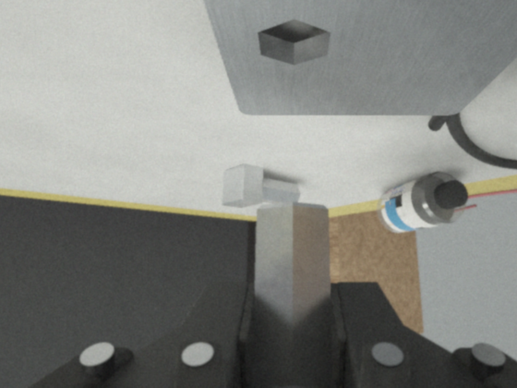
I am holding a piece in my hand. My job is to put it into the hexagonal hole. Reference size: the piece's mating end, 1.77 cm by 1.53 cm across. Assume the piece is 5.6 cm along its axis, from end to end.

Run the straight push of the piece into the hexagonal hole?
Yes. It's lined up and straight, so slide it straight in.
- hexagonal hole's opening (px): (294, 44)
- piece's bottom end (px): (292, 207)
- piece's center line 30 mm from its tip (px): (292, 353)
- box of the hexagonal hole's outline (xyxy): [257, 20, 330, 63]
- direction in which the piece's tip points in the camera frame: [0.00, -0.96, 0.27]
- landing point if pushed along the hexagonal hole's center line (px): (292, 43)
